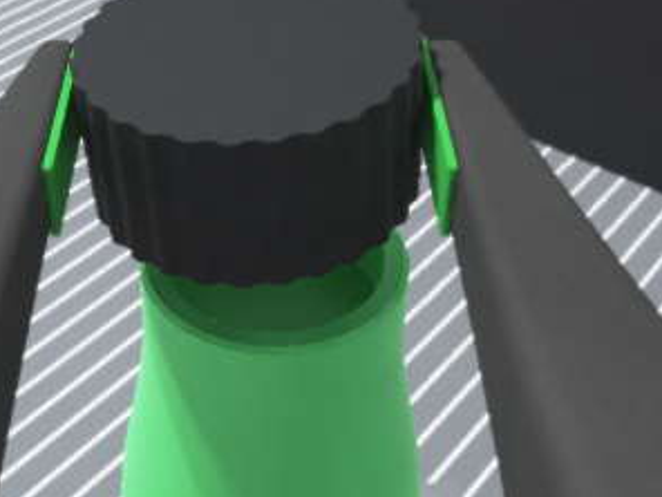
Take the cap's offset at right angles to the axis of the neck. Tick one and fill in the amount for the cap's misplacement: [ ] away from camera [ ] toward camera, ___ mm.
Away from camera, 1.5 mm
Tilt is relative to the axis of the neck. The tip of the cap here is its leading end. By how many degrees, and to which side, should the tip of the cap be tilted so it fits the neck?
4° to the left
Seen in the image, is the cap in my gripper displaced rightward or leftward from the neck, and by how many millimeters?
Leftward, 2.4 mm
